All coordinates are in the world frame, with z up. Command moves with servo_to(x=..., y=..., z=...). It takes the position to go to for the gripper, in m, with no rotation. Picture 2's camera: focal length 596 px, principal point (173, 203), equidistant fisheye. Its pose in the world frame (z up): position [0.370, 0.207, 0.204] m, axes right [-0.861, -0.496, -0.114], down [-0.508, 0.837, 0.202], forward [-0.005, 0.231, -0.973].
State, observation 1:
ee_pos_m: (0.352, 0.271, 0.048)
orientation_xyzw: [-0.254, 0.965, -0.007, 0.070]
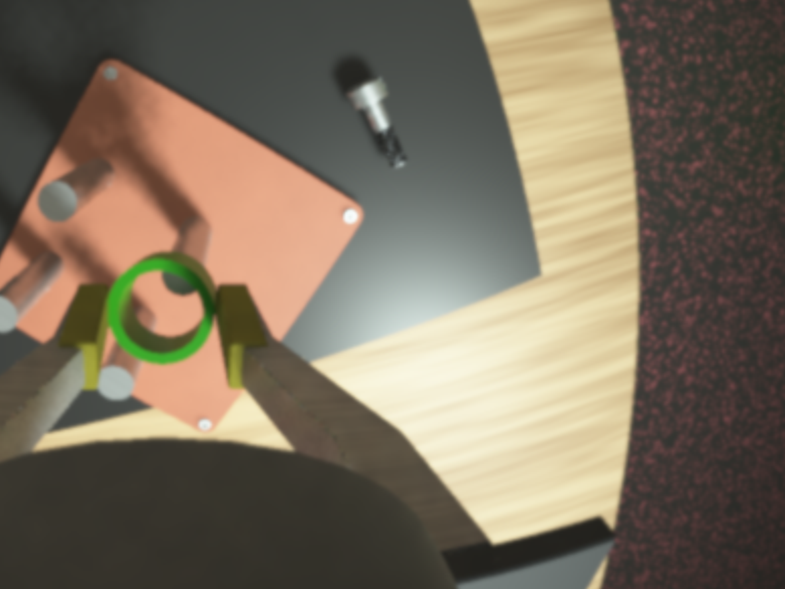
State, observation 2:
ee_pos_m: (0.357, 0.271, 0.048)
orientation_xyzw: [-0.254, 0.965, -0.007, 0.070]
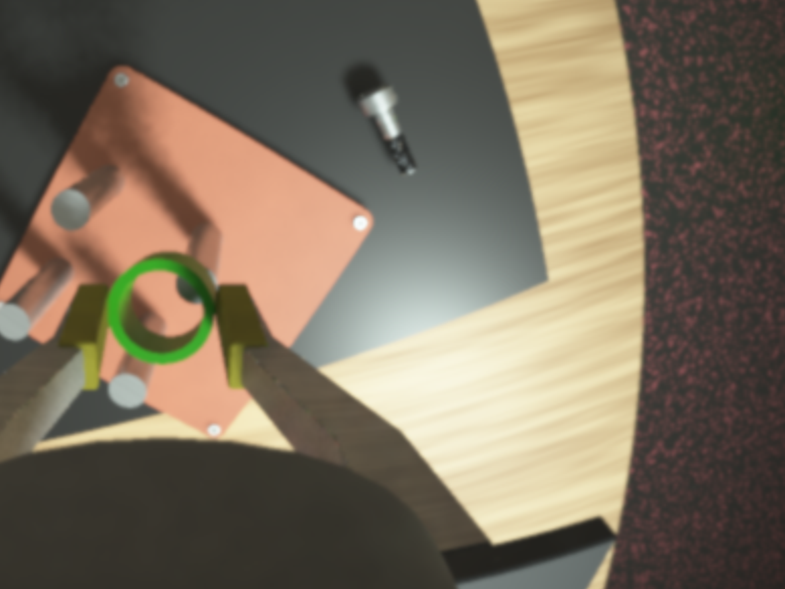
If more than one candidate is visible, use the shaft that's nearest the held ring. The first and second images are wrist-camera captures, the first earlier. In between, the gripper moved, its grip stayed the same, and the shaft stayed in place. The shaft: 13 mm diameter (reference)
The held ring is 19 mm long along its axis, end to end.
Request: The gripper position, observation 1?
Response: (0.352, 0.271, 0.048)
